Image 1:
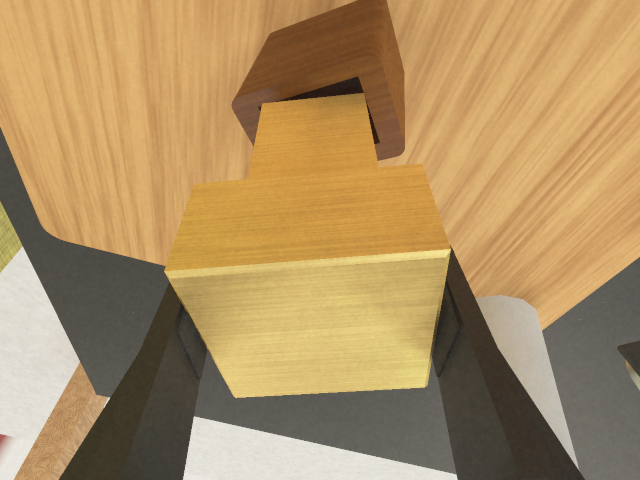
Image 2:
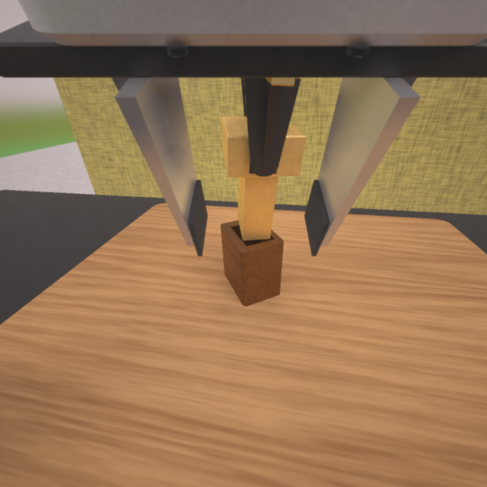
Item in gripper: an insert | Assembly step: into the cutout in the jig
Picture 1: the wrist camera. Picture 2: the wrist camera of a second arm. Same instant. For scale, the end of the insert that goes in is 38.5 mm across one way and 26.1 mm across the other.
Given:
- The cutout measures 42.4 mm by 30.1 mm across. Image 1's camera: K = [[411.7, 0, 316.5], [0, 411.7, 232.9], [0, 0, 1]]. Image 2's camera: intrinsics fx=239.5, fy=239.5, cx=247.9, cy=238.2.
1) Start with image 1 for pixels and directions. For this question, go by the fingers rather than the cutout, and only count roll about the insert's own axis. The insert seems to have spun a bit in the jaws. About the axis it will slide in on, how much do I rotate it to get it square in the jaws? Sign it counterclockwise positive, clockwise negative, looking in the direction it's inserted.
-6°
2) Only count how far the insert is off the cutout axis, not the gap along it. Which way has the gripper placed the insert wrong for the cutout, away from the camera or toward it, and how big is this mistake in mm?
Toward the camera, 1.4 mm.
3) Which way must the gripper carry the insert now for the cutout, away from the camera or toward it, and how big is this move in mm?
Away from the camera, 1.4 mm.
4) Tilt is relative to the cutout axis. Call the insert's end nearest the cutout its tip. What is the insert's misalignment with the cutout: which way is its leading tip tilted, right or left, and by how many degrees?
Left, 8 degrees
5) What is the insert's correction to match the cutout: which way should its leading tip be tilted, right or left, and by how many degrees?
Right, 8 degrees
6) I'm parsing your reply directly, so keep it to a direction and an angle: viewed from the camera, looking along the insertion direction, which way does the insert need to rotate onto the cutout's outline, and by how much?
counterclockwise 15°
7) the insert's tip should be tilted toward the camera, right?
yes
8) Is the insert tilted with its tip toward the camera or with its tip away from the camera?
It's tilted 5° with its tip away from the camera.
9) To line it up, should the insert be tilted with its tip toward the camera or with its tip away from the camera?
Tilt it 5° with its tip toward the camera.
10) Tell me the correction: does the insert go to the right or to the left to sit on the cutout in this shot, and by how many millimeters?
To the right, 0.9 millimeters
